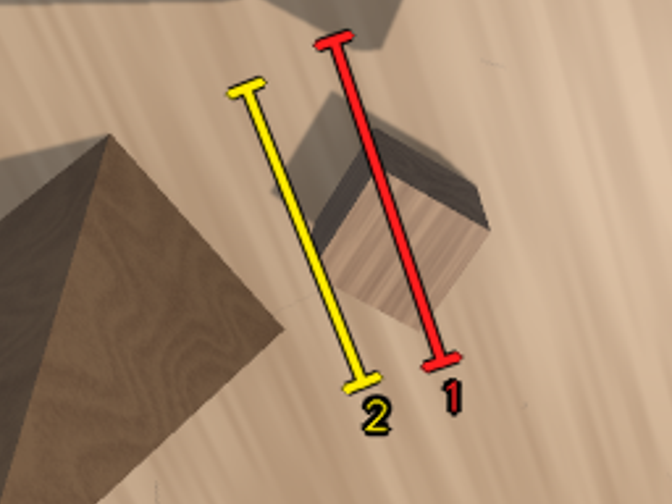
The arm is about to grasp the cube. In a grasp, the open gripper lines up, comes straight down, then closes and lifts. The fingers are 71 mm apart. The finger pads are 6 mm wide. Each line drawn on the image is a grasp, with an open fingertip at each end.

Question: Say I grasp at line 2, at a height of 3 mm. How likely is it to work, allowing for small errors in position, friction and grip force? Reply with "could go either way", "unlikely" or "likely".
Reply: unlikely
